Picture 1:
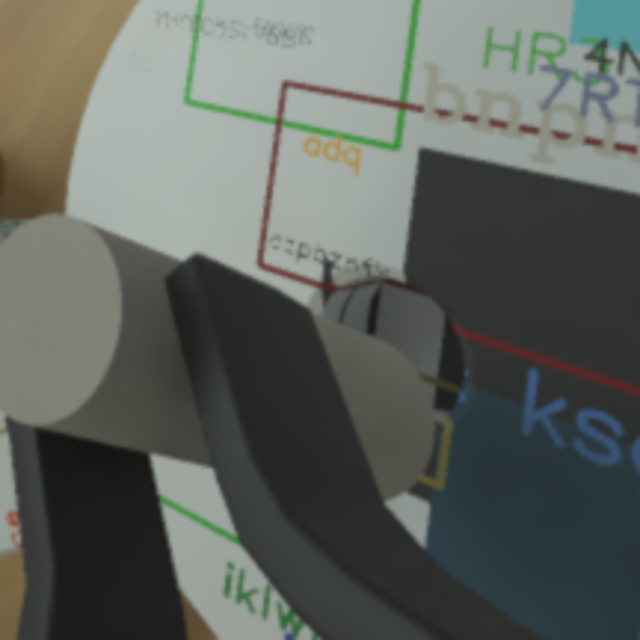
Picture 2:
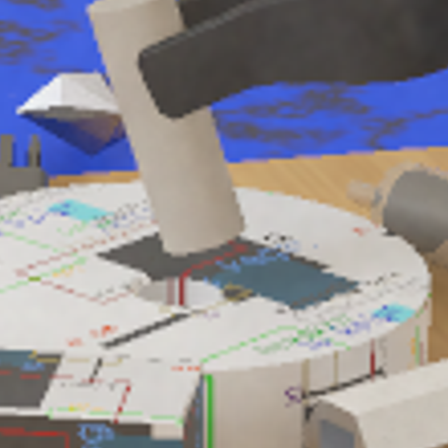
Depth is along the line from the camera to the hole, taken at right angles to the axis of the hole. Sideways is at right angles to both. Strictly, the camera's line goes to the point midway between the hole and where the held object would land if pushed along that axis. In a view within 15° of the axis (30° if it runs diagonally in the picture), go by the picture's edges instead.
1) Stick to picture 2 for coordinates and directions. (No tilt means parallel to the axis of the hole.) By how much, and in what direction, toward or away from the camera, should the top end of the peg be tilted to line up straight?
4° toward the camera
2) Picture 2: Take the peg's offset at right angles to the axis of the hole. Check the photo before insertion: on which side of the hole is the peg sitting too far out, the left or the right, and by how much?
The right, 4.9 mm
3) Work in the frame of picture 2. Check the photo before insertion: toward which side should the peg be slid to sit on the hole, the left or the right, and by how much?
The left, 4.9 mm
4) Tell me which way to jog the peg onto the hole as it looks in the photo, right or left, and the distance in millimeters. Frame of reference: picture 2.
Left, 4.9 millimeters
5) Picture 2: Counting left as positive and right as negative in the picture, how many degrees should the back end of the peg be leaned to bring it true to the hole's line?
-17°
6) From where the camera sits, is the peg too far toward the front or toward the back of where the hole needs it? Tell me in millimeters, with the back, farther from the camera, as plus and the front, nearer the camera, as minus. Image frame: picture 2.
-1.0 mm
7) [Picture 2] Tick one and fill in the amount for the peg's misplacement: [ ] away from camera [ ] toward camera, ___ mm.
Toward camera, 1.0 mm
